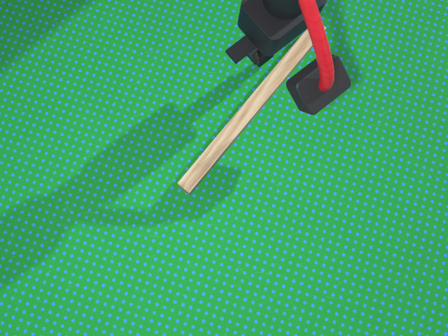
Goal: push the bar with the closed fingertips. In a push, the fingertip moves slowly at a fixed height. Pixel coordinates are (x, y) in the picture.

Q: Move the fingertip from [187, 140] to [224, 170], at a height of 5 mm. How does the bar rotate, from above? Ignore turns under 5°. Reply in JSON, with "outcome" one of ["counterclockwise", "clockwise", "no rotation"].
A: {"outcome": "counterclockwise"}
